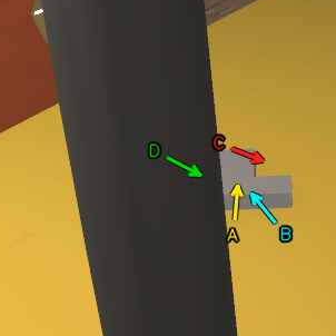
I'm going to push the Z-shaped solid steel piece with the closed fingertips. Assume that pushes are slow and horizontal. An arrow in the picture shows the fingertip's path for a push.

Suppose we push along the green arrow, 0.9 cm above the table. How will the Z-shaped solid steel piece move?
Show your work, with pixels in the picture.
The push goes from (168, 157) to (199, 174).
In the picture, it goes mostly right.
The center of mass is at (238, 178).
The push's line passes below the center of mass.
Pushing right, below the center of mass, turns it counterclockwise.
Answer: It slides, and turns counterclockwise by about 10° (seen from above).
